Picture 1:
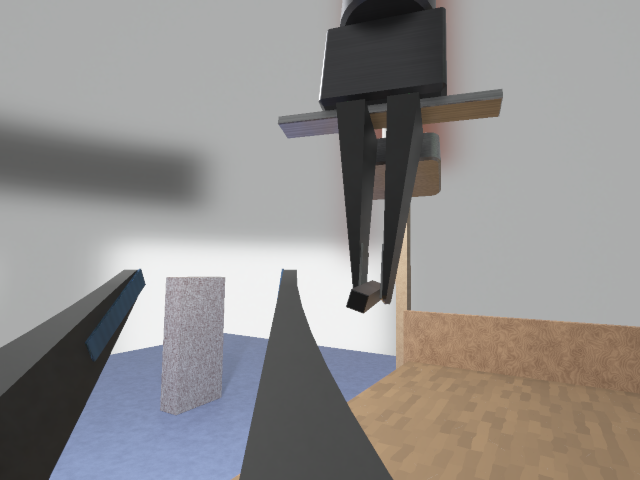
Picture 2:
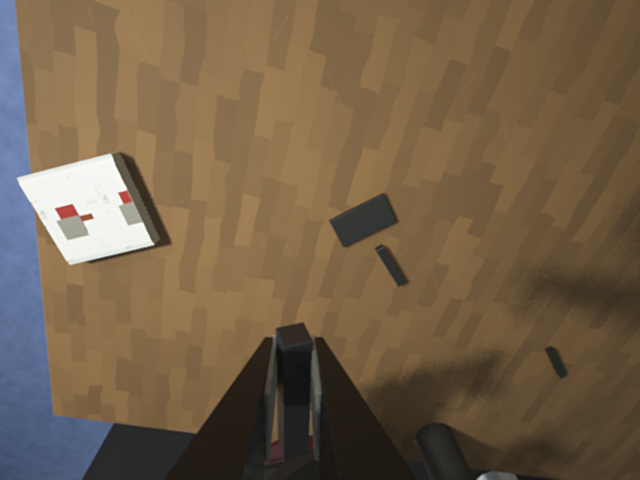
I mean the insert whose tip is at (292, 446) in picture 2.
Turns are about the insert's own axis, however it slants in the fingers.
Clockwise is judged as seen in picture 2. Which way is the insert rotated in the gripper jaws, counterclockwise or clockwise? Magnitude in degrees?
18 deg counterclockwise

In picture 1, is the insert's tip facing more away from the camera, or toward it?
Toward
